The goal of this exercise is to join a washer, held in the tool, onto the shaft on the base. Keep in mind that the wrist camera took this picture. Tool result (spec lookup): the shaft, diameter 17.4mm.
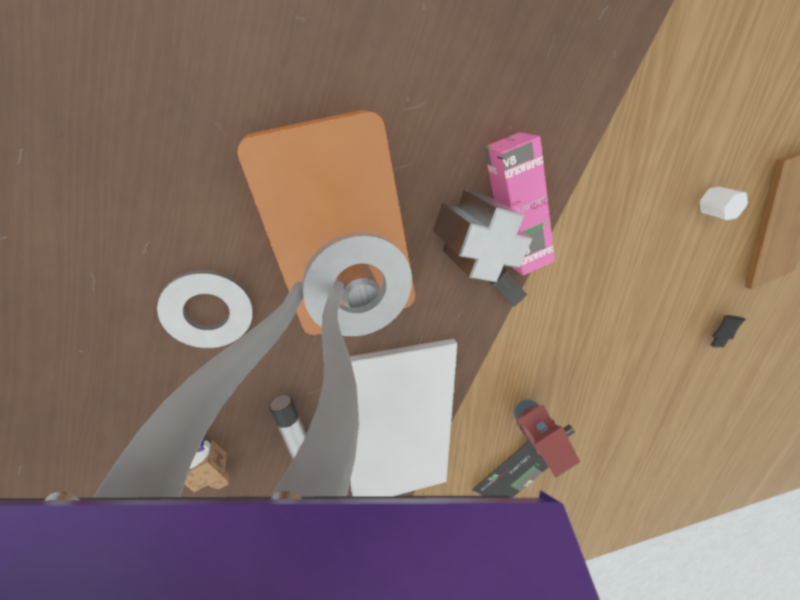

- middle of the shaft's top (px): (362, 298)
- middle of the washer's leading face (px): (356, 283)
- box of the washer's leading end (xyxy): [301, 231, 407, 329]
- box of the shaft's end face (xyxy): [347, 284, 378, 311]
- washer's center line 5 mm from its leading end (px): (359, 288)
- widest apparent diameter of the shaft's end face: 31 px
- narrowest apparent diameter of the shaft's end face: 27 px
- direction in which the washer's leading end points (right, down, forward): [-0.35, -0.45, 0.82]
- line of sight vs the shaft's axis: 30°
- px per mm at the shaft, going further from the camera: 2.0
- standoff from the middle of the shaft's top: 1.7 mm
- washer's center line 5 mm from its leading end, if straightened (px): (359, 288)
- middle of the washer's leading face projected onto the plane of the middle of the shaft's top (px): (356, 281)

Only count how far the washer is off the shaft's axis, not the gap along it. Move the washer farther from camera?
Yes

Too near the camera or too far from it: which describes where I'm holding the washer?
Too near the camera.

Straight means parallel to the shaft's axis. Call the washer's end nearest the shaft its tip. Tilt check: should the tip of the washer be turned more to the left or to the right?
right

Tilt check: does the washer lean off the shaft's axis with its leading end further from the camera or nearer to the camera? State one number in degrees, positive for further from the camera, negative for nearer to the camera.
-1
